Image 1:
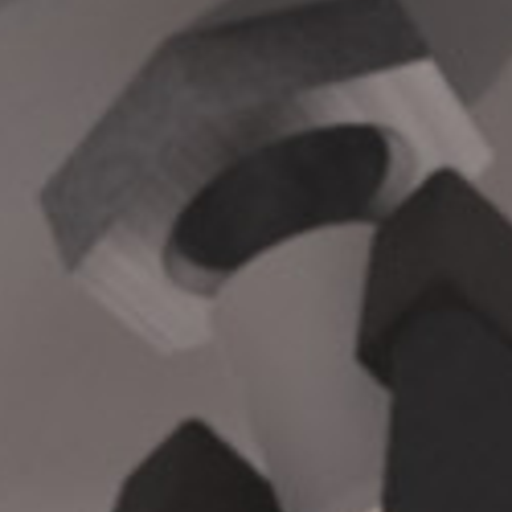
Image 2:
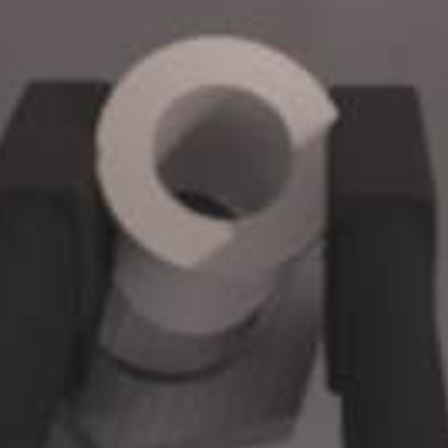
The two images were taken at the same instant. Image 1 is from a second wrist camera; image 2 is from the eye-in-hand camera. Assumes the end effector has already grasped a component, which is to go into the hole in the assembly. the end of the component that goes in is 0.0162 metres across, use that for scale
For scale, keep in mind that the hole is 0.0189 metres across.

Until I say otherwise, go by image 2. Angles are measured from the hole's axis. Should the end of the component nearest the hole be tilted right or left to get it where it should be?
right

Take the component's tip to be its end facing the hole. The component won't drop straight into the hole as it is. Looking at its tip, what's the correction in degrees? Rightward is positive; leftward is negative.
+1.8°

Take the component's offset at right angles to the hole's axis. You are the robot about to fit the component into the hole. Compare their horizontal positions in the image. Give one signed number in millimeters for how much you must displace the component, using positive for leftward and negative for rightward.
+1.8 mm
